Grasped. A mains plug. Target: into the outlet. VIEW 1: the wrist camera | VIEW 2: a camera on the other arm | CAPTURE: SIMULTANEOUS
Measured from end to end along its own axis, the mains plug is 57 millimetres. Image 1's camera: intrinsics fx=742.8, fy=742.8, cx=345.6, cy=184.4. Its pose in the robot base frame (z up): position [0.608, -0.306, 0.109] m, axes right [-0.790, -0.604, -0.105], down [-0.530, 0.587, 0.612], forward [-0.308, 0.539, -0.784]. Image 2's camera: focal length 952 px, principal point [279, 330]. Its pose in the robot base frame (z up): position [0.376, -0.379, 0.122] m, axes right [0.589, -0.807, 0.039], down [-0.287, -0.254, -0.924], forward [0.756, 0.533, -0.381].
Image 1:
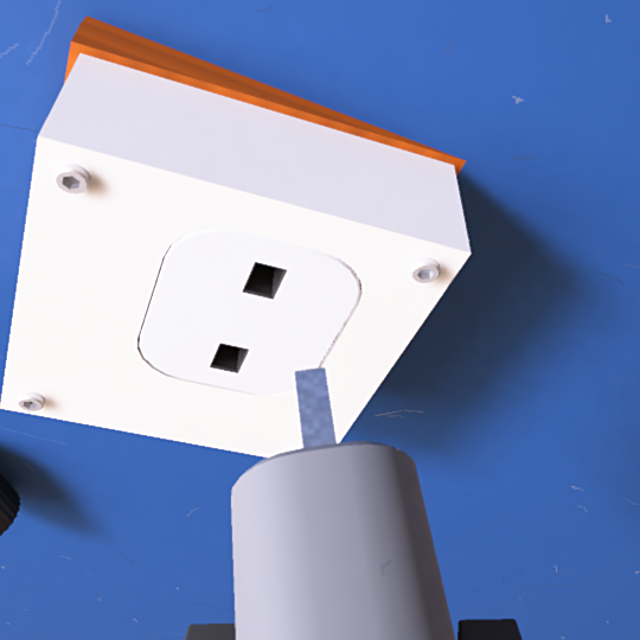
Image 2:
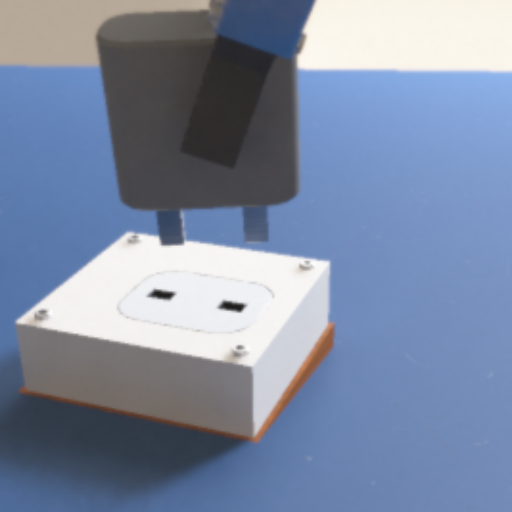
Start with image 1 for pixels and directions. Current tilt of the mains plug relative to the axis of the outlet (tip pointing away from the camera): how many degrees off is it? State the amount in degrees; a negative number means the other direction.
-1

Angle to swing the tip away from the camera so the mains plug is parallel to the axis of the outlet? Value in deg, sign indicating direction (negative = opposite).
+1

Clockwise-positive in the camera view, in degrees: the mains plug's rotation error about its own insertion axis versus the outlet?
-21°

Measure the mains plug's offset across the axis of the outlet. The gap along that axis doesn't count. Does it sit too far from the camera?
No.

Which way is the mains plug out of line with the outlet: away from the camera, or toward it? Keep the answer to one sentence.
It is out of line toward the camera.

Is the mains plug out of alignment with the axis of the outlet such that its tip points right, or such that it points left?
left

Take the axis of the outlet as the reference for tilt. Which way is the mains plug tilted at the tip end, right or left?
Left
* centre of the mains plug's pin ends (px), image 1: [313, 423]
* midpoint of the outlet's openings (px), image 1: [245, 321]
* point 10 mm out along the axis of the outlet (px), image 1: [240, 370]
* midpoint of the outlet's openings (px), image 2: [196, 300]
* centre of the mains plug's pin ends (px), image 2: [214, 241]
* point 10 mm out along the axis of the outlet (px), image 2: [194, 268]
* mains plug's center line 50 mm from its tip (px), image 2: [199, 56]
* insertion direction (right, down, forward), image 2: [0.00, 0.87, 0.49]
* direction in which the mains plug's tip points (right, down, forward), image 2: [0.03, 0.80, 0.60]
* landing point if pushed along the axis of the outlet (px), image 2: [217, 320]
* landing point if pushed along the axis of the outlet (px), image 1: [316, 295]
